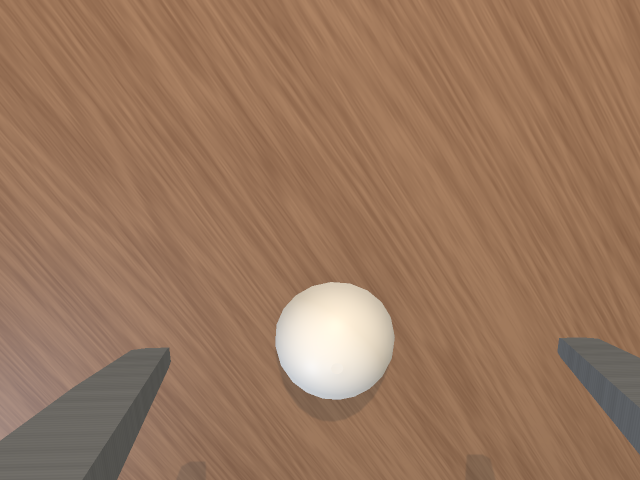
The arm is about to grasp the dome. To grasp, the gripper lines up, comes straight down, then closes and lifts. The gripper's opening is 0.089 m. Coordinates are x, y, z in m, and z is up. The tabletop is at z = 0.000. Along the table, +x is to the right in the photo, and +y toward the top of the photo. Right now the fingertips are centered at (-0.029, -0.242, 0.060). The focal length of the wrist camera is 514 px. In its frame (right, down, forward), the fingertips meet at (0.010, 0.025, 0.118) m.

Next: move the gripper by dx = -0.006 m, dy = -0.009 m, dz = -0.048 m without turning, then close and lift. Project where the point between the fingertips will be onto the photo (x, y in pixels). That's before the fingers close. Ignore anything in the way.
(331, 300)

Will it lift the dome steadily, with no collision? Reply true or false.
false

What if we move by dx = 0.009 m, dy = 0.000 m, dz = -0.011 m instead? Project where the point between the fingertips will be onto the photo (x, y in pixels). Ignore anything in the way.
(396, 328)

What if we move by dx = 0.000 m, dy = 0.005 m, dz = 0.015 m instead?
(371, 362)

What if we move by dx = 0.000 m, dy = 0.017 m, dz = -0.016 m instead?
(360, 257)

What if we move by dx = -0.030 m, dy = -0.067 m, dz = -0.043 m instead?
(261, 464)

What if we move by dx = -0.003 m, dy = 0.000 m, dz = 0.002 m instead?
(353, 354)
